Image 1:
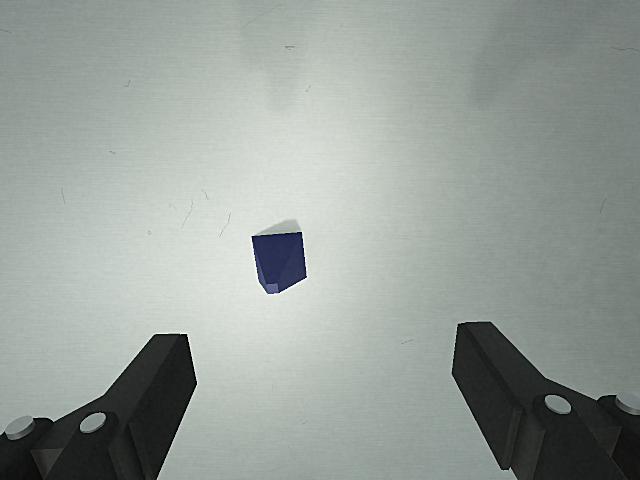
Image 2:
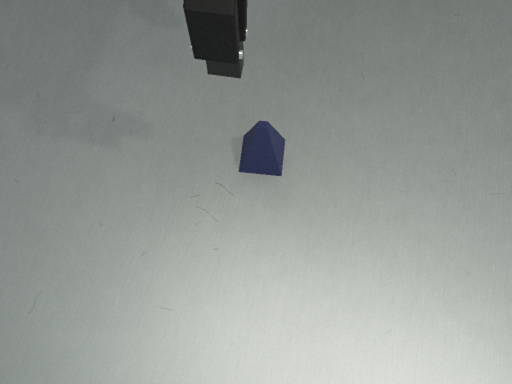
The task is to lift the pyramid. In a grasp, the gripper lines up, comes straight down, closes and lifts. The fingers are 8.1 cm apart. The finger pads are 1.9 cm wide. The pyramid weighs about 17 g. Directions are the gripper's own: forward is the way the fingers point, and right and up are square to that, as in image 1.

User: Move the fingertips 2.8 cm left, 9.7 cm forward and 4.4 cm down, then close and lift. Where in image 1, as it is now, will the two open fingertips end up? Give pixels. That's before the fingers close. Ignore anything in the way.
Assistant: (211, 312) and (342, 307)

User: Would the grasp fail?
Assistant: Yes.

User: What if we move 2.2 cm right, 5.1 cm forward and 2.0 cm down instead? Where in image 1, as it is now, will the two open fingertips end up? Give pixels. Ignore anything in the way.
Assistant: (281, 319) and (455, 312)

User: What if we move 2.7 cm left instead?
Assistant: (105, 362) and (366, 352)

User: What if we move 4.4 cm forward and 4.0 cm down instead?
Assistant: (237, 365) and (410, 358)

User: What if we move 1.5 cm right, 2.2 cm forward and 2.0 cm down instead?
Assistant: (258, 360) and (466, 352)

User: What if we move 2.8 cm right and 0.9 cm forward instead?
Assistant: (284, 337) and (527, 328)
